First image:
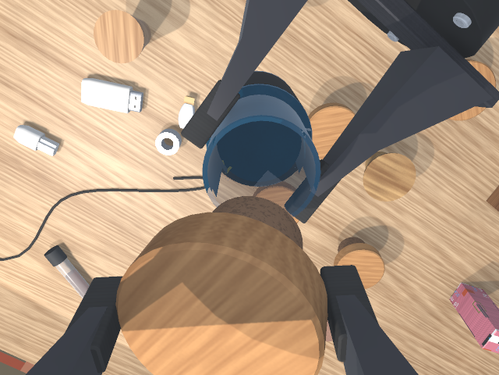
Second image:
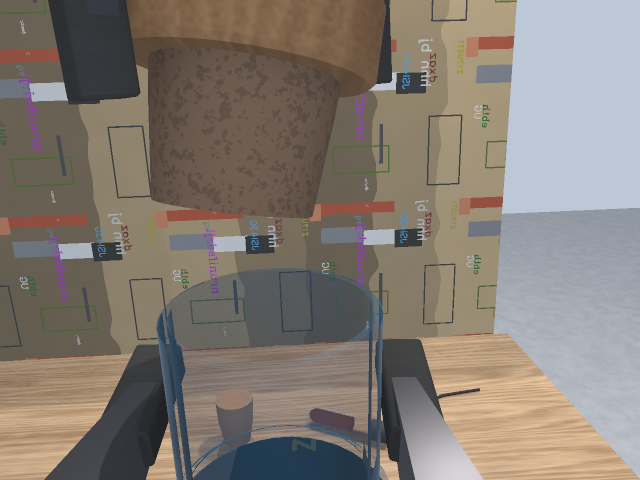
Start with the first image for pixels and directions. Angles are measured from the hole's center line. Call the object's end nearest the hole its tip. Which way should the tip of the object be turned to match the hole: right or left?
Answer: Left
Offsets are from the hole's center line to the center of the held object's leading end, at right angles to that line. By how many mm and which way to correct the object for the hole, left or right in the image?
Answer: 3.3 mm right
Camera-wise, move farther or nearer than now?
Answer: Nearer
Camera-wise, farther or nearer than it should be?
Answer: Farther
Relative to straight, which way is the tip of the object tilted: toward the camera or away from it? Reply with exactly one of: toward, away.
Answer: toward
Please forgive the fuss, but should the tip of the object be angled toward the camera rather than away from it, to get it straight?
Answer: No
